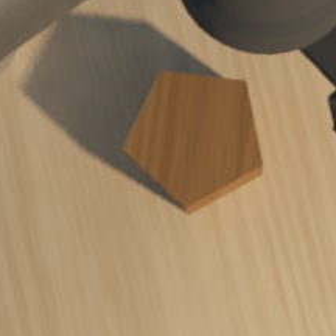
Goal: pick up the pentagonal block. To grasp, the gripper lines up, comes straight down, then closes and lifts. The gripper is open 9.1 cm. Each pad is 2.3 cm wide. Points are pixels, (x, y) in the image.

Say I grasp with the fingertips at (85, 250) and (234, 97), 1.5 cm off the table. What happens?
A finger hits the pentagonal block on the way in.
